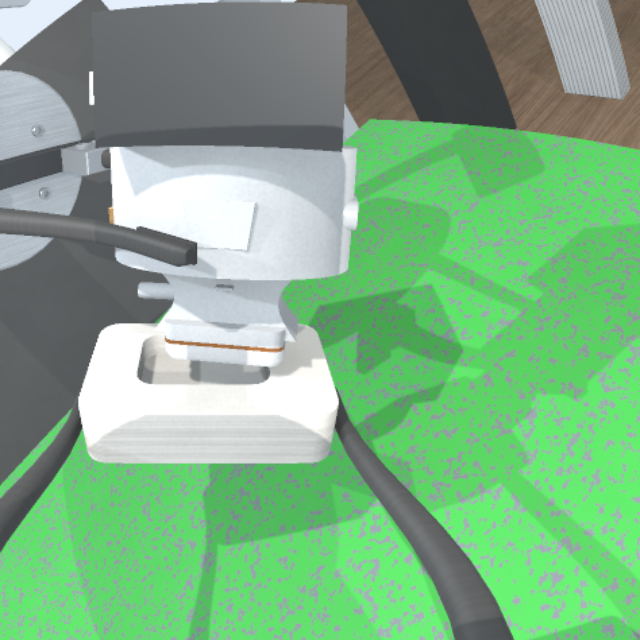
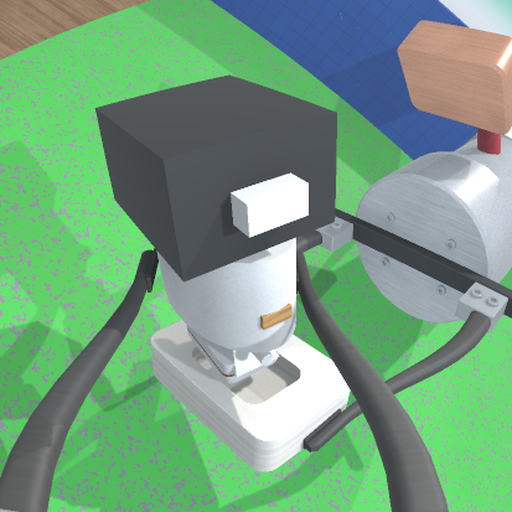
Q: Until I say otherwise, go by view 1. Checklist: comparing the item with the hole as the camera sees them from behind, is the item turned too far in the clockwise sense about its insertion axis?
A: Yes
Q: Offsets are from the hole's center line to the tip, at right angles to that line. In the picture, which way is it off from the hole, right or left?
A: right
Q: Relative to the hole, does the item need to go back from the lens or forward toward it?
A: Forward toward the lens, 0.8 mm.
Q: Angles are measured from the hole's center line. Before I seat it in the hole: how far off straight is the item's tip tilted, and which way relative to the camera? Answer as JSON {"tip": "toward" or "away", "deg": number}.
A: {"tip": "toward", "deg": 7.2}
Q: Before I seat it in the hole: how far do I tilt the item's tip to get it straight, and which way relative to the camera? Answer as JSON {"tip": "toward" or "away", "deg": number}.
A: {"tip": "away", "deg": 7.2}
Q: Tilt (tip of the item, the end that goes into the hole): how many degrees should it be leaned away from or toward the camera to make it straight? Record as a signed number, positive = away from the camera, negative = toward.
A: 7.2°
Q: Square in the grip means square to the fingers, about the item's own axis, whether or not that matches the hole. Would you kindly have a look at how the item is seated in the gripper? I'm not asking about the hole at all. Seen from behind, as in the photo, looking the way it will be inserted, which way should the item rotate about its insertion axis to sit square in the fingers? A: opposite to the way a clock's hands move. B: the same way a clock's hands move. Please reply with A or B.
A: B
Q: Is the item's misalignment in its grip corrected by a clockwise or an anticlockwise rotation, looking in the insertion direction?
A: Clockwise
